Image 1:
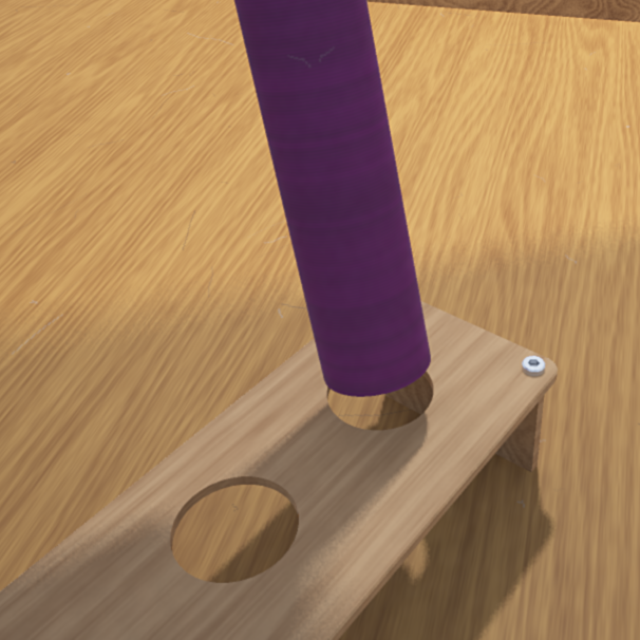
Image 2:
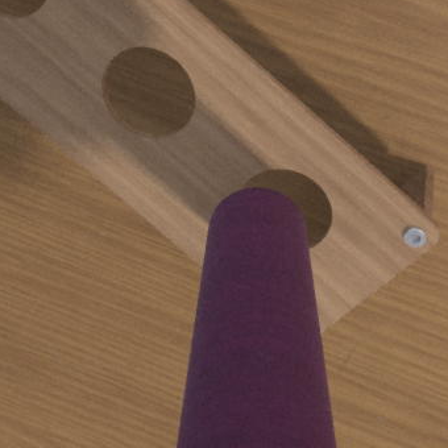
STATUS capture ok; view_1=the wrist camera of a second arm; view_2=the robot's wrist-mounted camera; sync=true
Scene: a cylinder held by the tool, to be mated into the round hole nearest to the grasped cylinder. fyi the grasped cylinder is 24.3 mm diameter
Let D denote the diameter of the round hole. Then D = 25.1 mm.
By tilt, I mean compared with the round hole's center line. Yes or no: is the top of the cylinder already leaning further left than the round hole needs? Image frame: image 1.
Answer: yes
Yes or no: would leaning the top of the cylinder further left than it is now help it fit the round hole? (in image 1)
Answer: no
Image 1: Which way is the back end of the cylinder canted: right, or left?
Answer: It's canted left.
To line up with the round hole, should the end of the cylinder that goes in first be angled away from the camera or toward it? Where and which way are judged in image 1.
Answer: away
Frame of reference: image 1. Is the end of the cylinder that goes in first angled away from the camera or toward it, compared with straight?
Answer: toward
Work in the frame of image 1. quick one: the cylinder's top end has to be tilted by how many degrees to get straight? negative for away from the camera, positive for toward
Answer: +13°
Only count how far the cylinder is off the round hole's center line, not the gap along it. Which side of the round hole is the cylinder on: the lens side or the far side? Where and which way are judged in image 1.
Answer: the lens side
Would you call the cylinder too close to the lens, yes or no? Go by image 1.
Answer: Yes
